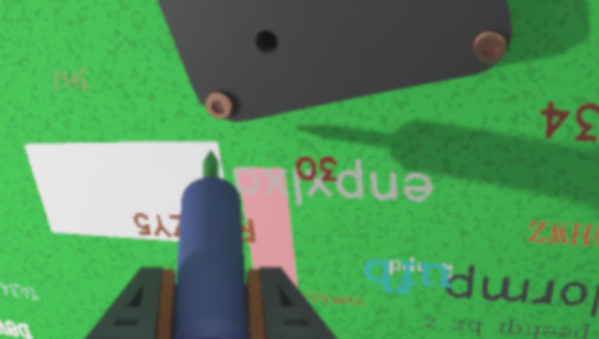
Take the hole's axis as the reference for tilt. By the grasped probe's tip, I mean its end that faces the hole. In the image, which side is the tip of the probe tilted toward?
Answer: Left
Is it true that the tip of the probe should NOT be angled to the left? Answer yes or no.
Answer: yes
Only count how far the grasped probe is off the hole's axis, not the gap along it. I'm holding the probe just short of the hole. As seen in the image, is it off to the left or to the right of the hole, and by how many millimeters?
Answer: To the left, 12.5 mm
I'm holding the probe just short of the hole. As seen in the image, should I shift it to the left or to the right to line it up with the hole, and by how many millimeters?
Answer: To the right, 12.5 mm
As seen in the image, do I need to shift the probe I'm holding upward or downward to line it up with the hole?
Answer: upward
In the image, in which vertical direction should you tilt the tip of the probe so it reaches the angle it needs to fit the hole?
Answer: Down
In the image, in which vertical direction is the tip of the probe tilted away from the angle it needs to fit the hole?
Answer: Up
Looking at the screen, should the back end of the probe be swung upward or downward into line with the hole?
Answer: upward
